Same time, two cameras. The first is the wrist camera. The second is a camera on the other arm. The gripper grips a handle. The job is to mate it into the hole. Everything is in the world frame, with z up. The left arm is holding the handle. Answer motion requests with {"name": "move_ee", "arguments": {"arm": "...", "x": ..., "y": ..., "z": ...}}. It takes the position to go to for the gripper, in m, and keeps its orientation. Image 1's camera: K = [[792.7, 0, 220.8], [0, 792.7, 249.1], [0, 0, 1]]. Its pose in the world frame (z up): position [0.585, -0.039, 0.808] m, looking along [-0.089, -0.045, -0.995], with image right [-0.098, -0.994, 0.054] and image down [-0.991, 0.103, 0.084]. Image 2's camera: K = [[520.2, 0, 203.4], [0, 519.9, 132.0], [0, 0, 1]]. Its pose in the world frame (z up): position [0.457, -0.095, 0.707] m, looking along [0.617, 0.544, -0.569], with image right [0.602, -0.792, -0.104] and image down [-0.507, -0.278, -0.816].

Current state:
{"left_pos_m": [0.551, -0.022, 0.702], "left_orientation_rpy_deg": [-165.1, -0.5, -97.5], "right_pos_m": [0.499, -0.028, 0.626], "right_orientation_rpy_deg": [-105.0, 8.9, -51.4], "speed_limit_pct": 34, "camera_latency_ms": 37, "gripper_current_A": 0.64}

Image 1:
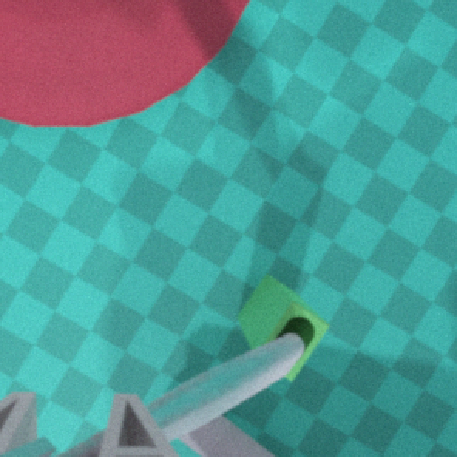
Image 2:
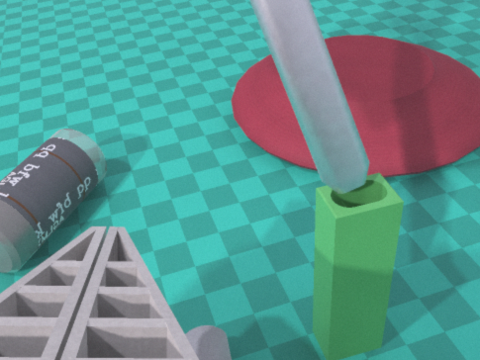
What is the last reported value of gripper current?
0.64 A

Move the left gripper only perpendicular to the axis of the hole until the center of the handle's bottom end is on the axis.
{"name": "move_ee", "arguments": {"arm": "left", "x": 0.553, "y": -0.023, "z": 0.702}}
